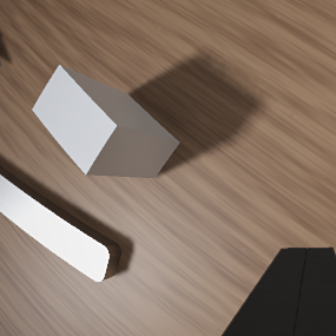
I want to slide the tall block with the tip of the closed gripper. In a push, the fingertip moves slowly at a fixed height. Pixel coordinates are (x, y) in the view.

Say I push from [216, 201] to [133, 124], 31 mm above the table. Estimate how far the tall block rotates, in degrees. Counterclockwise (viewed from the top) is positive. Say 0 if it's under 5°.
13
